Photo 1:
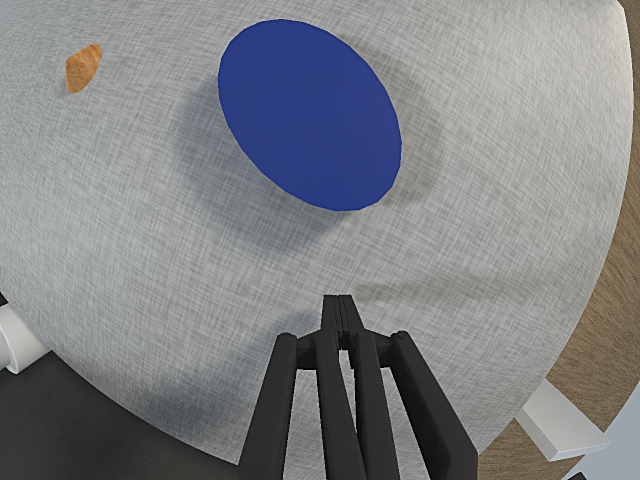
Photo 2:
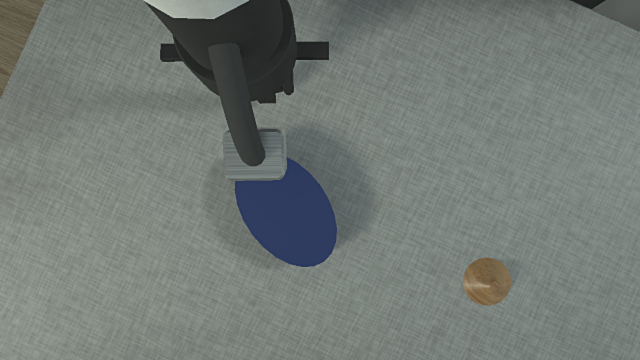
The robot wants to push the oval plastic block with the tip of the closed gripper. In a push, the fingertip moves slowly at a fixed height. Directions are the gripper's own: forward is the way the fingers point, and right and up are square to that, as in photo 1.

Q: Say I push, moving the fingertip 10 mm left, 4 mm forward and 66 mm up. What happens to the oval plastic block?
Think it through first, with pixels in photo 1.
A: The push goes from [337, 303] to [319, 178].
In photo 1, it goes mostly up.
The center of mass is at [307, 111].
The push's line passes through the center of mass.
Pushing up, through the center of mass, slides it with almost no turn.
Answer: It slides along with almost no turn.
